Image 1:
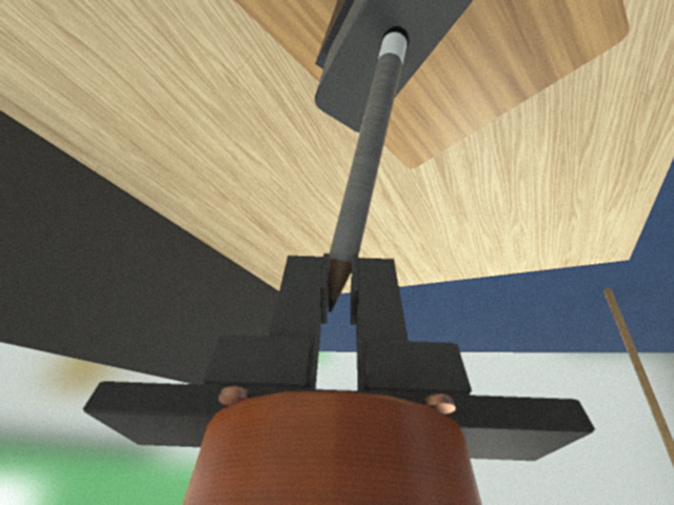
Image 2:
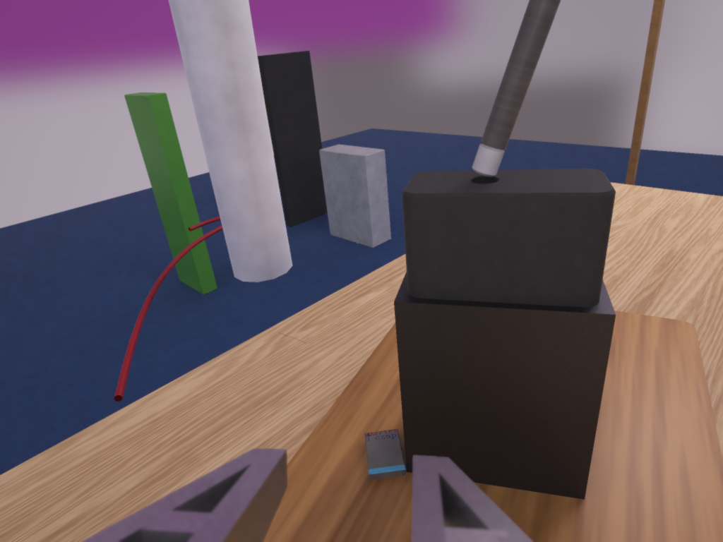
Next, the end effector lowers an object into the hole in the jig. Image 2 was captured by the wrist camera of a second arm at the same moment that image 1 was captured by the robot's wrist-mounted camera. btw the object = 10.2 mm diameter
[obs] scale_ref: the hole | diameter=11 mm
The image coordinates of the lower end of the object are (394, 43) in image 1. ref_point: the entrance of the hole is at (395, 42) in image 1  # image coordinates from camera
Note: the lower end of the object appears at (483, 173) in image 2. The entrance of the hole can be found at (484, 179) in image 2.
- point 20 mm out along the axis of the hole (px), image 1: (394, 64)
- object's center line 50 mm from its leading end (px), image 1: (370, 143)
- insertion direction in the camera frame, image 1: [0.13, -0.84, 0.52]
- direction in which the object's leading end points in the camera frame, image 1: [0.23, -0.94, 0.24]
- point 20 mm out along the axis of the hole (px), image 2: (485, 130)
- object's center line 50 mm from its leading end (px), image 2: (530, 41)
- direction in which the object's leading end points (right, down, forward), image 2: [-0.23, 0.86, 0.45]
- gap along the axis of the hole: 3.0 mm
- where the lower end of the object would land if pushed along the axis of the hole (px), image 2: (483, 180)
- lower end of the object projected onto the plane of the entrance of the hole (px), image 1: (395, 39)

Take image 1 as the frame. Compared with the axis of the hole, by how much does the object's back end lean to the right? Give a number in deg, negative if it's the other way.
-8

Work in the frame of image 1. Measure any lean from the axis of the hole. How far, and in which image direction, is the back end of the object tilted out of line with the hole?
8° to the left

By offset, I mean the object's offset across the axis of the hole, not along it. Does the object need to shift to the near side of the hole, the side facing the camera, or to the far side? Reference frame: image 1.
far

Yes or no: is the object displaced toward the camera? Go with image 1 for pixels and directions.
Yes

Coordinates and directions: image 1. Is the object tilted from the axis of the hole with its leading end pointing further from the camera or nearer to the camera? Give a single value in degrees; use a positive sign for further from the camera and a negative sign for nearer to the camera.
-17

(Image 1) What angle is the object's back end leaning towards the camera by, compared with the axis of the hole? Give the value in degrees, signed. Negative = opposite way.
-17

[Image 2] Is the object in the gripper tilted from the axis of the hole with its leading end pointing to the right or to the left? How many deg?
left, 18°

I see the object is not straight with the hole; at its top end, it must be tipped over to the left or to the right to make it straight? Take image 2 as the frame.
It must be tipped to the left.
